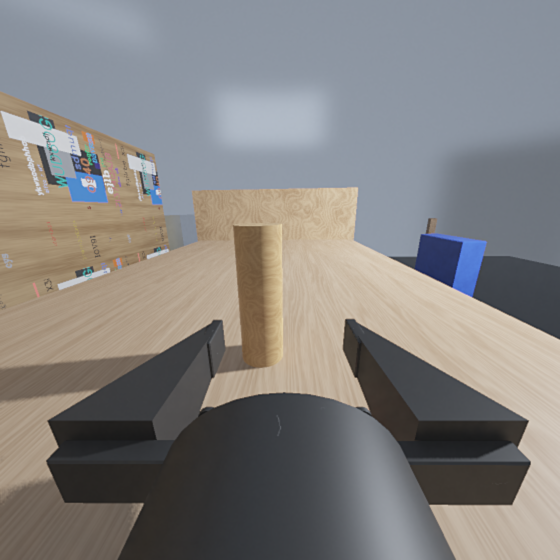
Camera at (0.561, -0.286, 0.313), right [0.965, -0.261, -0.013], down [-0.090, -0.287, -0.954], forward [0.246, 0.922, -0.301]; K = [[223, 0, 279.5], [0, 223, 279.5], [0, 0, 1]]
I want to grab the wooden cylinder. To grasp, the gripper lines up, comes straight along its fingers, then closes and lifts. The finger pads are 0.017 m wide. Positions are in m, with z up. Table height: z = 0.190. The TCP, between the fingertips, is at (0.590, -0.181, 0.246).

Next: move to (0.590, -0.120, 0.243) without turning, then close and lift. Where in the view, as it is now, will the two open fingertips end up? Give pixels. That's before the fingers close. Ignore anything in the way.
(221, 300) and (302, 299)

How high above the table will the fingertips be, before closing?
0.053 m

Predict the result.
It's held firmly, and lifts cleanly.

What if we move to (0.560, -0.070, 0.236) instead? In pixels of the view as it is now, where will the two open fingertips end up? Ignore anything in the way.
(190, 291) and (256, 291)

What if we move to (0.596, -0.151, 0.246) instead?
(231, 311) and (327, 311)

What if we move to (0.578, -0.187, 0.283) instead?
(191, 277) and (332, 276)

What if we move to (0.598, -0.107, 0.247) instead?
(230, 289) and (306, 288)
